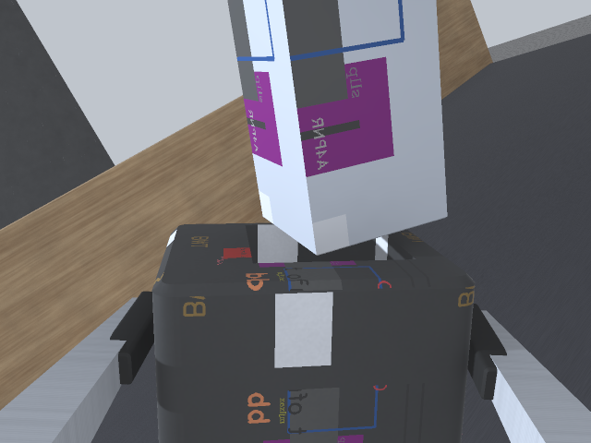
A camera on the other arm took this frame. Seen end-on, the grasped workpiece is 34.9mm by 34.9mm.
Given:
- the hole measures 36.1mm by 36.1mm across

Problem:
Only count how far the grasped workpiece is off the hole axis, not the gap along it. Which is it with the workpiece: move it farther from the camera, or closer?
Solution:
Move it closer to the camera, 7.2 mm.
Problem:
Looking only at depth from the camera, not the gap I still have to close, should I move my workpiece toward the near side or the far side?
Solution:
Toward the near side.
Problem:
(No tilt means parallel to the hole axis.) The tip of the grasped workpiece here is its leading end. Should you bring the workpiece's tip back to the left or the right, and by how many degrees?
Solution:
The left, 8°
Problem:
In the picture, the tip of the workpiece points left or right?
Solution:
right
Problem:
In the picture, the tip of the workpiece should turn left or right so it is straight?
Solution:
left
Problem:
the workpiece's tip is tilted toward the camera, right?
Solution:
no
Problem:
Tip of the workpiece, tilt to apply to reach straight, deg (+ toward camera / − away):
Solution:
7°
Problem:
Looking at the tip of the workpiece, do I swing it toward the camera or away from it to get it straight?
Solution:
Toward
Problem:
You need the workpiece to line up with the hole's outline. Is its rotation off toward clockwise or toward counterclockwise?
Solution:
It's off toward counterclockwise.
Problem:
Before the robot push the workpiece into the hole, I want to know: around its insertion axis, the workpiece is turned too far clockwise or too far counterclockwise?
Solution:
Too far counterclockwise
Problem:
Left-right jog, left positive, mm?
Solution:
6.8 mm
